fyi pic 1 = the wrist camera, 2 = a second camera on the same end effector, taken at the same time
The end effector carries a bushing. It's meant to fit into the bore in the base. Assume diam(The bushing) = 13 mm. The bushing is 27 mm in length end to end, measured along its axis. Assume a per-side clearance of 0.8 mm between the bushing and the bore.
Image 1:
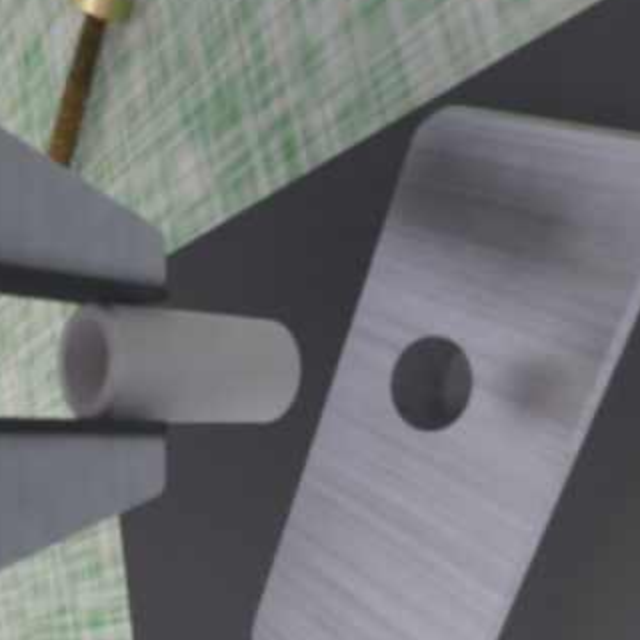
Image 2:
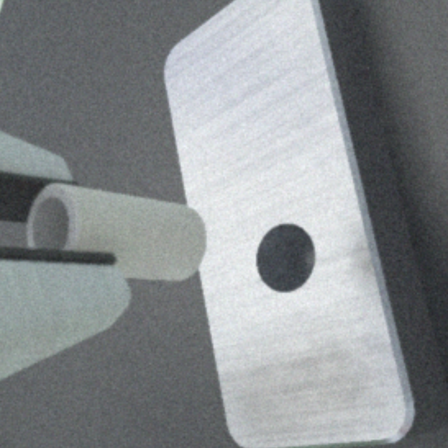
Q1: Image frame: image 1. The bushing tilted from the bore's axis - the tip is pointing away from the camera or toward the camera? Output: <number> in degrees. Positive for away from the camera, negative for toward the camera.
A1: -1
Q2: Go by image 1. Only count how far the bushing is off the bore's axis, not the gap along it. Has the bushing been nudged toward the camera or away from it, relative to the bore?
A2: Away from it
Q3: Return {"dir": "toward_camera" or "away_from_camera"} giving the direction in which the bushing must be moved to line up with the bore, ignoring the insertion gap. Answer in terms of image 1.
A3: {"dir": "toward_camera"}
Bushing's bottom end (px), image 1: (263, 371)
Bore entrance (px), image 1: (429, 383)
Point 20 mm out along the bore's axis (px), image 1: (342, 377)
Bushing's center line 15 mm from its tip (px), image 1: (169, 366)
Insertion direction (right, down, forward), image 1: [0.78, 0.00, 0.63]
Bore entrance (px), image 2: (284, 257)
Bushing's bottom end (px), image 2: (178, 242)
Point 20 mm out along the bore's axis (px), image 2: (220, 252)
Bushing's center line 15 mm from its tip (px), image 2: (111, 235)
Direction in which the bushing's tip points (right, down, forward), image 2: [0.76, 0.02, 0.64]
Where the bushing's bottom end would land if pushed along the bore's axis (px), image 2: (291, 253)
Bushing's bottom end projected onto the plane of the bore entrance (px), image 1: (419, 382)
